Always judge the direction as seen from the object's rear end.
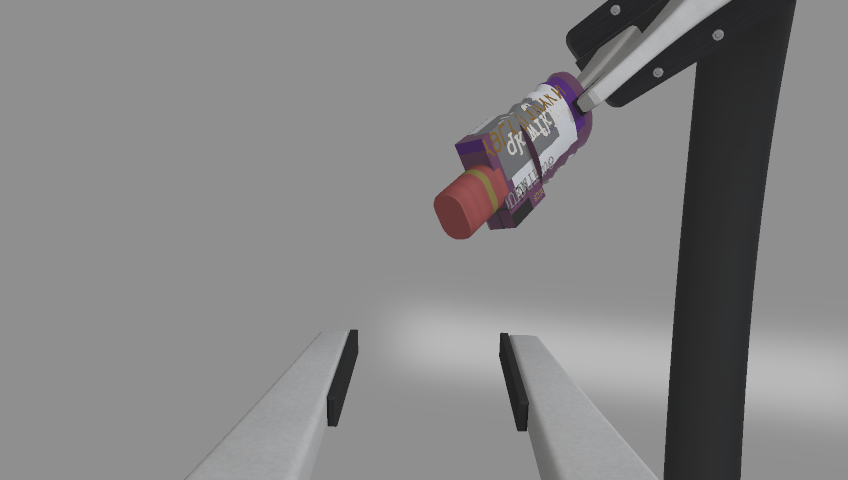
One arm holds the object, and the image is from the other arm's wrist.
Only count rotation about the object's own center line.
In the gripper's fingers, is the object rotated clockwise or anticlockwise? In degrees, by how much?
19° anticlockwise
